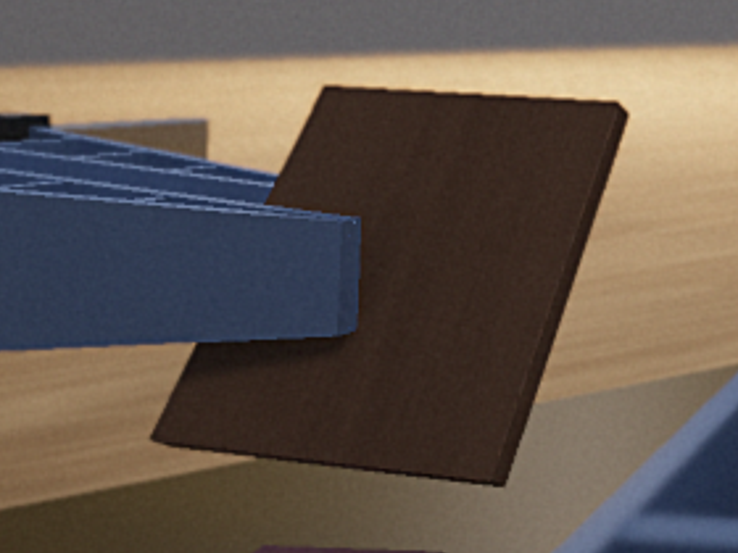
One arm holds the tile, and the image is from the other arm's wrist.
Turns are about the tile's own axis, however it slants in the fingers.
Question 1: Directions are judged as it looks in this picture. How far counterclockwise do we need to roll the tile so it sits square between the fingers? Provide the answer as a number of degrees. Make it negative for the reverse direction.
30
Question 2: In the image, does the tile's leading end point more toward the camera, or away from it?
Toward
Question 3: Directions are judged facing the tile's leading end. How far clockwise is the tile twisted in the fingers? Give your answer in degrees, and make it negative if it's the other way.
30
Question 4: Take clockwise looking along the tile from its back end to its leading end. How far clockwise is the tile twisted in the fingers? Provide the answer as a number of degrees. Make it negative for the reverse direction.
-30
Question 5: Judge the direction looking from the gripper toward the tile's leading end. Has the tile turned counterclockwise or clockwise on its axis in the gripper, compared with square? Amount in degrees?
Counterclockwise, 30°
